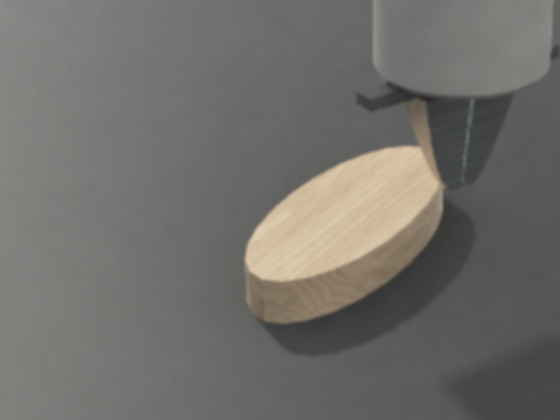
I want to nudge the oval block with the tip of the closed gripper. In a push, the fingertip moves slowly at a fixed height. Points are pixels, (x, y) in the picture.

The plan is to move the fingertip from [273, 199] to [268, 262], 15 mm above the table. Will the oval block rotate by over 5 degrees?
Yes.
